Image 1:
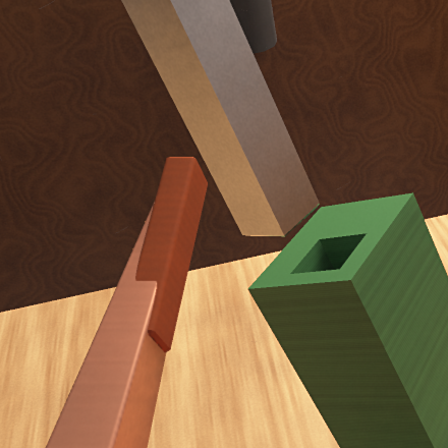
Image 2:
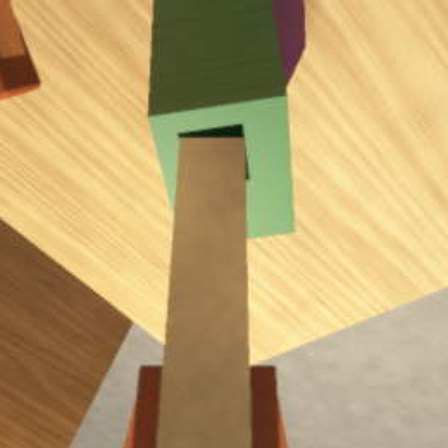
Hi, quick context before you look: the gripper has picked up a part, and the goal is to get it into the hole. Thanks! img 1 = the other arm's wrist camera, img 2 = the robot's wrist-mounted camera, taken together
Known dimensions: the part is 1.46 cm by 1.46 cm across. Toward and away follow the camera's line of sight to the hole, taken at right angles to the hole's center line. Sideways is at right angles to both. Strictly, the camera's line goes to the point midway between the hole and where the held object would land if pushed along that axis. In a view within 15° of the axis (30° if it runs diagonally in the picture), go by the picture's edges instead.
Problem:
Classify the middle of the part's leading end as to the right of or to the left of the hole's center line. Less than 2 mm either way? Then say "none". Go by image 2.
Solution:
none

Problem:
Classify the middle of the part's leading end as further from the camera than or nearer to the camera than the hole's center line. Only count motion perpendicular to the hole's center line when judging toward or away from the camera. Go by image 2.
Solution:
nearer

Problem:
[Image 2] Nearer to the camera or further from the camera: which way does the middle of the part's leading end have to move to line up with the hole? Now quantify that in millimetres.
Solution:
further, 9.7 mm

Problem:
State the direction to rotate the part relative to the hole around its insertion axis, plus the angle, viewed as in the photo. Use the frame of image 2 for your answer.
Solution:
counterclockwise, 8°

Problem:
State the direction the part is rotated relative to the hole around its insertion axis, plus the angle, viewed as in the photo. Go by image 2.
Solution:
clockwise, 8°

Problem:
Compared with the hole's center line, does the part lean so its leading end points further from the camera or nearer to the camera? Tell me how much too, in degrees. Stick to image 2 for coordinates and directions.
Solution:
0°
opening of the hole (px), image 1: (328, 253)
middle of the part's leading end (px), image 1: (282, 221)
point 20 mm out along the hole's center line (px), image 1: (297, 191)
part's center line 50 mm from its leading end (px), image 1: (192, 32)
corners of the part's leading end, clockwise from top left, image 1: (248, 235), (280, 208), (316, 207), (285, 236)
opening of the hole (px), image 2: (215, 157)
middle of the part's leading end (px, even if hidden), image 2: (213, 164)
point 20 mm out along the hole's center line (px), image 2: (217, 207)
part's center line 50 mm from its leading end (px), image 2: (209, 327)
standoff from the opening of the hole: 16.9 mm
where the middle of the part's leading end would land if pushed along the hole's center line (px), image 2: (211, 122)
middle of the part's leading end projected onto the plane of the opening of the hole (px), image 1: (310, 274)
